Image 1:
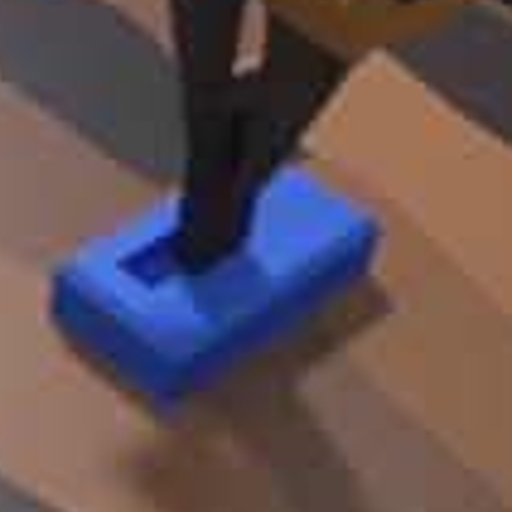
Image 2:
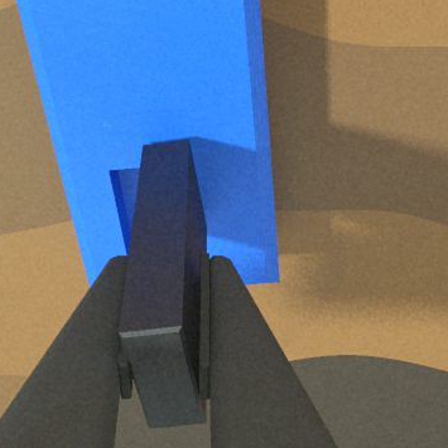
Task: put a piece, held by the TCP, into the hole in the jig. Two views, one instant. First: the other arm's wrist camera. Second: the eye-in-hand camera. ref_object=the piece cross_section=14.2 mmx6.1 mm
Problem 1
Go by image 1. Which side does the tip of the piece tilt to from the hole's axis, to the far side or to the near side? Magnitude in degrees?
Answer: 0°

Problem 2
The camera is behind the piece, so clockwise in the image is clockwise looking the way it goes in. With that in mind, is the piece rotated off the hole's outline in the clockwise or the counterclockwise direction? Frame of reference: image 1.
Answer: It's rotated off in the counterclockwise direction.

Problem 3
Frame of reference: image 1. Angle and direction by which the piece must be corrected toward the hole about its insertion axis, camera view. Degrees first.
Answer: 3° clockwise

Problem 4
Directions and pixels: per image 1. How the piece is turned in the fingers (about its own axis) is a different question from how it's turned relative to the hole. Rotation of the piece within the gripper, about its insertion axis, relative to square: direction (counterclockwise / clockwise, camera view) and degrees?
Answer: counterclockwise, 9°

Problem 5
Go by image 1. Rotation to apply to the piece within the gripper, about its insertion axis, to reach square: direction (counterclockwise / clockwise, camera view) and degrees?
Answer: clockwise, 9°

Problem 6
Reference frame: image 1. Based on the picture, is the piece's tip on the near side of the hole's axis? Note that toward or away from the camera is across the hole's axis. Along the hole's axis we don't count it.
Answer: No

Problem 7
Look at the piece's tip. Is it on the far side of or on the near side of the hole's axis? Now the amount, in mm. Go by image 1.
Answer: 2.0 mm to the far side

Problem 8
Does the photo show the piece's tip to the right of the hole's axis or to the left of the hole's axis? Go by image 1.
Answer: Right

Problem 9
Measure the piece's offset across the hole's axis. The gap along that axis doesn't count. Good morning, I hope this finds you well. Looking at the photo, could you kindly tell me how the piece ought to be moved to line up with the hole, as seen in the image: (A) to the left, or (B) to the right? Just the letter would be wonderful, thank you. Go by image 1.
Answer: A
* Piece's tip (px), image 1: (208, 253)
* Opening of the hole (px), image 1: (166, 256)
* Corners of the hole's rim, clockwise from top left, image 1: (114, 264), (181, 223), (218, 249), (151, 291)
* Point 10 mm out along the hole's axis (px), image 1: (174, 212)
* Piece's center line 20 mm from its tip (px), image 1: (227, 161)
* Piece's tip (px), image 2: (175, 184)
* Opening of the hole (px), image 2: (149, 217)
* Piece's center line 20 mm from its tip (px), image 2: (170, 284)
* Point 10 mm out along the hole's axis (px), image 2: (144, 263)
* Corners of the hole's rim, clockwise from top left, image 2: (108, 170), (172, 164), (187, 260), (128, 264)
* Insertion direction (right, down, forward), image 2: [0.02, -0.58, 0.82]
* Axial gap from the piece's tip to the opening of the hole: 0.7 mm
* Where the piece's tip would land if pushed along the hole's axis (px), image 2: (176, 181)
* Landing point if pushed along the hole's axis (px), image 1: (207, 256)
